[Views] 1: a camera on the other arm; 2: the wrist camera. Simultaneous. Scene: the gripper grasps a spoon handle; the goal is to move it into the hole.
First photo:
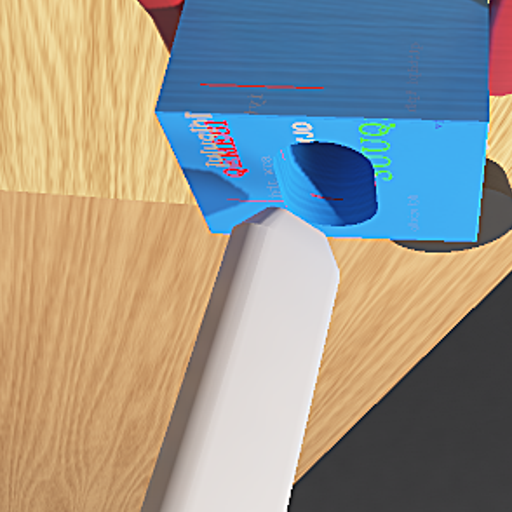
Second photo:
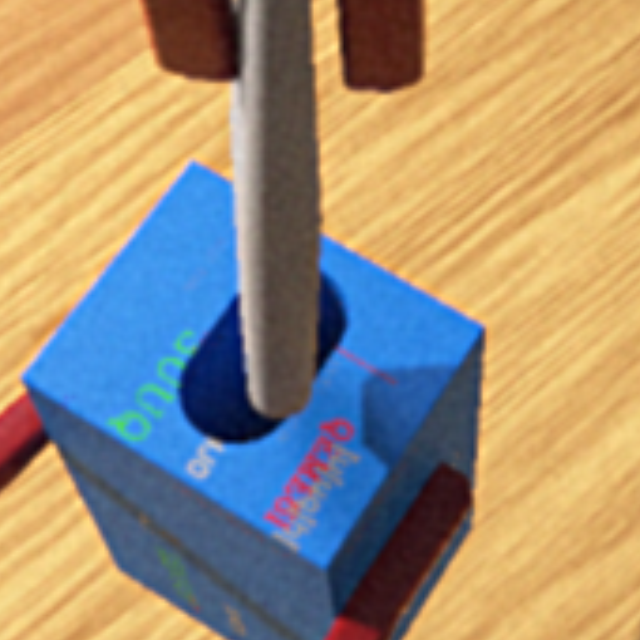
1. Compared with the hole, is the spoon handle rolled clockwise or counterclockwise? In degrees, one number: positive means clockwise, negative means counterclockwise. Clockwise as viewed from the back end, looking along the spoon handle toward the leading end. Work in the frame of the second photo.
-40
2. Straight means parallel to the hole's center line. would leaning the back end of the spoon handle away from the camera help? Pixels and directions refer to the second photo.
yes
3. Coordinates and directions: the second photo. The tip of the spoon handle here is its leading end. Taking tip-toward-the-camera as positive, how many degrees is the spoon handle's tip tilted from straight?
-6 degrees
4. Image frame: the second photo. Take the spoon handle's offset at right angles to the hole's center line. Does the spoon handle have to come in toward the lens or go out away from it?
out
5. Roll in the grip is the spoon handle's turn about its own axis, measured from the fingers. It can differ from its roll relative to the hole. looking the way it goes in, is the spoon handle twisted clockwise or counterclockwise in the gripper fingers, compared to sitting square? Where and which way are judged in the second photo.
counterclockwise
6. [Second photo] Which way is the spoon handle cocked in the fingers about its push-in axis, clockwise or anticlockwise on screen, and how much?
anticlockwise, 12°
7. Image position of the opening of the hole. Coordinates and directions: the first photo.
(327, 187)
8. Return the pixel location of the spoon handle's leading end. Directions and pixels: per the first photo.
(295, 225)
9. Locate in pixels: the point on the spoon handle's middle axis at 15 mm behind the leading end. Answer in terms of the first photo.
(263, 339)
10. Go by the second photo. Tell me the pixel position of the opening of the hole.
(264, 351)
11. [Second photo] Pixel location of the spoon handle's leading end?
(276, 354)
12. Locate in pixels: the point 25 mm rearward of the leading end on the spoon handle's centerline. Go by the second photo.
(276, 268)
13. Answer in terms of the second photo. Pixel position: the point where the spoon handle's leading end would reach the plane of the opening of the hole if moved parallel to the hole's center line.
(280, 377)
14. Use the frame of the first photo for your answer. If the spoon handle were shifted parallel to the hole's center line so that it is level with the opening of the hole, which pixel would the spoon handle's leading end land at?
(301, 180)
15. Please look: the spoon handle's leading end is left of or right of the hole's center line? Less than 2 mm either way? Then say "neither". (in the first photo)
Left
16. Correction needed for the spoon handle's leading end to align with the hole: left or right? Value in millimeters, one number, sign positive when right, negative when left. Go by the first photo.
3.4
